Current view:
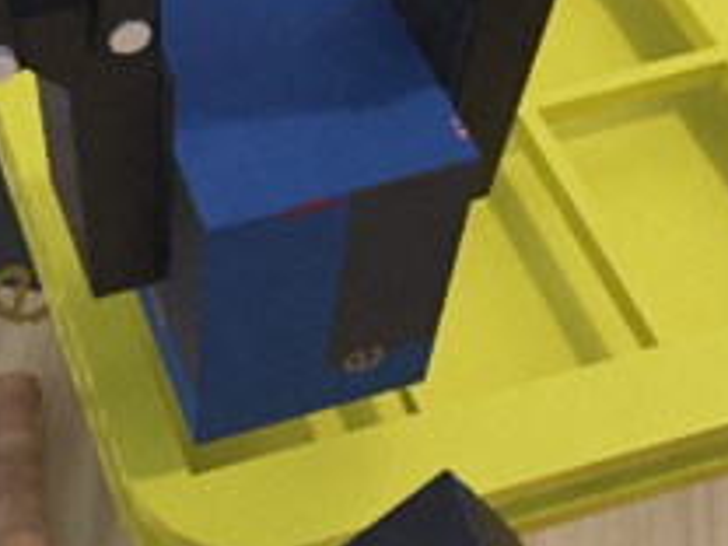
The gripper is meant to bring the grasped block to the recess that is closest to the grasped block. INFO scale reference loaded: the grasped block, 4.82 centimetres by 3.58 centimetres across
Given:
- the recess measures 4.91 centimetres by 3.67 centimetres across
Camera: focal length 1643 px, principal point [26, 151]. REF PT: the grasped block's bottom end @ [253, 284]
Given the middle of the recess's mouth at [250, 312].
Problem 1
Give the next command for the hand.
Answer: It's lined up and straight, so guide it straight in.
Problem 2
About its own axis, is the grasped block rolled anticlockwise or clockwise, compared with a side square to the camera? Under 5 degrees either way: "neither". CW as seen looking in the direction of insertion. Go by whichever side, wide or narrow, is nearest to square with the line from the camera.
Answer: anticlockwise
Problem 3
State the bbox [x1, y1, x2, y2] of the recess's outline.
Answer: [95, 168, 420, 476]
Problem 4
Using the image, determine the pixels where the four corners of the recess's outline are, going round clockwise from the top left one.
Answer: [95, 221], [301, 168], [420, 412], [190, 476]
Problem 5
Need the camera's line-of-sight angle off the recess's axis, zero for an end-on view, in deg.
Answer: 32.8 degrees
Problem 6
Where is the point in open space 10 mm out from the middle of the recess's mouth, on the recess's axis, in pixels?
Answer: [253, 277]
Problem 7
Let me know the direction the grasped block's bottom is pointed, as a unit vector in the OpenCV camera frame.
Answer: [0.06, 0.61, 0.79]
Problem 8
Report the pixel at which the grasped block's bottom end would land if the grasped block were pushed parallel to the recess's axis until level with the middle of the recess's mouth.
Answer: [250, 312]
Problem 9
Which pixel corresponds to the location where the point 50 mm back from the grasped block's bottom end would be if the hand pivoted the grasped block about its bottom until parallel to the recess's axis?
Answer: [274, 74]
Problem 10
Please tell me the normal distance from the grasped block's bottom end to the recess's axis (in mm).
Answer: 0.2 mm
